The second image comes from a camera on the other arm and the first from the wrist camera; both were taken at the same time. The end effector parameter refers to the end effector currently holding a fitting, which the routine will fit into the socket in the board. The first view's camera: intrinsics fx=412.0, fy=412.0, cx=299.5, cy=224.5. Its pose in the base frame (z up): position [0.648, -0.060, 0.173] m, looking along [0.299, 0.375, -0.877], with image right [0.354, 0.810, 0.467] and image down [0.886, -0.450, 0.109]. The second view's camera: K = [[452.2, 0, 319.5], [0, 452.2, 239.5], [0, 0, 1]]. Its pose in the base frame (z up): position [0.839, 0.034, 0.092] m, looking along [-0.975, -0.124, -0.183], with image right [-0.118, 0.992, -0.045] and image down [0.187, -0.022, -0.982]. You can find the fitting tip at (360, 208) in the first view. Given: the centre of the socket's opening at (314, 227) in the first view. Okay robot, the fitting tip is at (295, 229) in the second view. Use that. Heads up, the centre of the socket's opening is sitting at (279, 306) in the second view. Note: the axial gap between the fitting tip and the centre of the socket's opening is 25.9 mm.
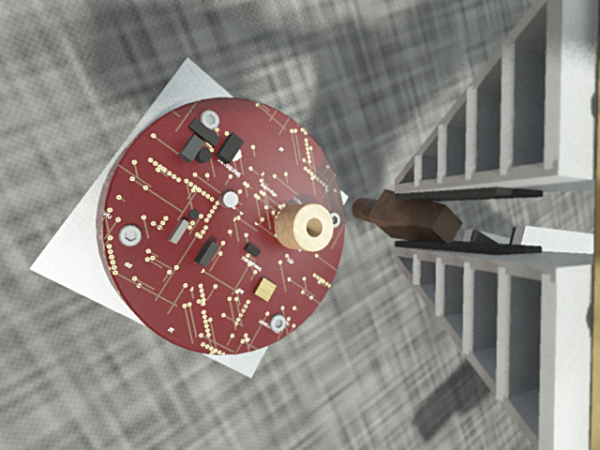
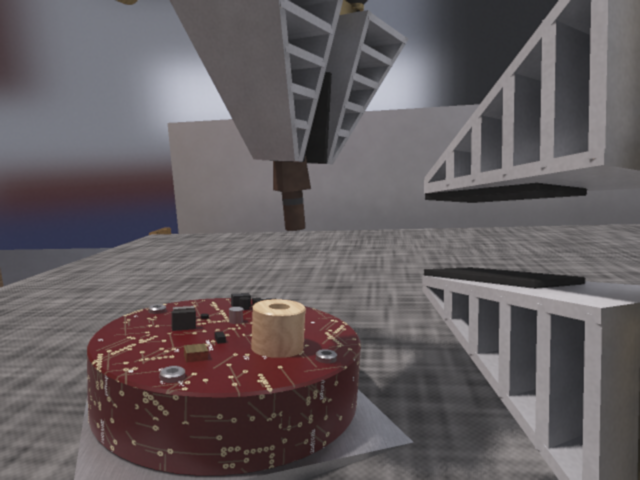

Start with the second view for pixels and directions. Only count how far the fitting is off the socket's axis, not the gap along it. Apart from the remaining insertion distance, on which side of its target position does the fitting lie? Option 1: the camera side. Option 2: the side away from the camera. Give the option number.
2
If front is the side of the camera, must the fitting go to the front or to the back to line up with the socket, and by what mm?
To the front, 5 mm.
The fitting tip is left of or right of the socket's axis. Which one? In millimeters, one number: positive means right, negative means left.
4
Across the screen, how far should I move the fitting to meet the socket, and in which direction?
4 mm to the left
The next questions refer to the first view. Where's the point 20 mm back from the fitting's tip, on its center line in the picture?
(403, 216)
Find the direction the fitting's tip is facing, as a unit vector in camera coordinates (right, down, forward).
[-0.45, -0.15, 0.88]
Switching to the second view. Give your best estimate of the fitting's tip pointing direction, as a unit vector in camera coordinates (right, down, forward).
[0.08, 0.97, 0.21]
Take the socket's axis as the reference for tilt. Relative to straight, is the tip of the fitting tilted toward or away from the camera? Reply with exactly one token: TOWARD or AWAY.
AWAY
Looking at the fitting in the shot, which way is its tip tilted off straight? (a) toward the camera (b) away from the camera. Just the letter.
b
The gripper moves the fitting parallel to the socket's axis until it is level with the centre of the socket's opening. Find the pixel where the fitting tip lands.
(291, 302)
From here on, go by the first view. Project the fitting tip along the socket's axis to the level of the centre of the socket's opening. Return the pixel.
(315, 209)
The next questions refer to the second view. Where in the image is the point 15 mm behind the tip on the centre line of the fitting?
(291, 185)
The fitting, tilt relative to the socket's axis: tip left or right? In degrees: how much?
right, 8 deg
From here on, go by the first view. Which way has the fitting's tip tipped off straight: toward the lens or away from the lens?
Away from the lens, by 4°.
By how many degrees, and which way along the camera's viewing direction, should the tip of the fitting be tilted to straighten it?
4° toward the camera
